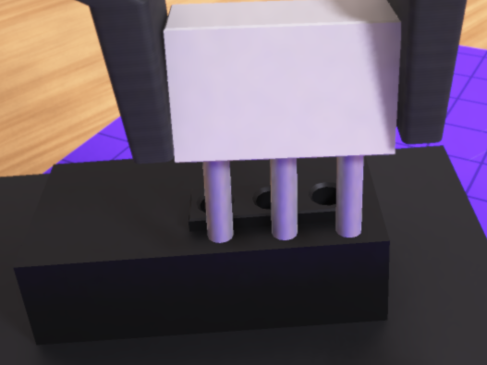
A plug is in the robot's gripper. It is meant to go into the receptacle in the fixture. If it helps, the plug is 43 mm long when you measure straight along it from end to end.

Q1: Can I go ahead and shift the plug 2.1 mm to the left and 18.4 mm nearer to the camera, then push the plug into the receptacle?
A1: Not yet. That move goes the wrong way. Swing the plug's top 2° to the left and 5° nearer to the camera, pivoting on its tip. Move the plug 2.1 mm to the left and 18.4 mm further from the camera. Then push it straight in.
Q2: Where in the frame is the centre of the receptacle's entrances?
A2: [271, 197]
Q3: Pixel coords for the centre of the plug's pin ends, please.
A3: [284, 232]
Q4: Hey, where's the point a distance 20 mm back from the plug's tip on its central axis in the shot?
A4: [282, 137]
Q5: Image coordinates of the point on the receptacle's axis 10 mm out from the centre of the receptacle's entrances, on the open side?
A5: [268, 158]
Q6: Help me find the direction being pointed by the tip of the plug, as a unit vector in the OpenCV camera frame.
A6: [0.03, 0.92, 0.40]
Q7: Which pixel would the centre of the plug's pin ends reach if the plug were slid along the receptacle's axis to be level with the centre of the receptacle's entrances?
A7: [286, 255]
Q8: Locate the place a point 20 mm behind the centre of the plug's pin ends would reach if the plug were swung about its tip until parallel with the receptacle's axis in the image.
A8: [279, 142]
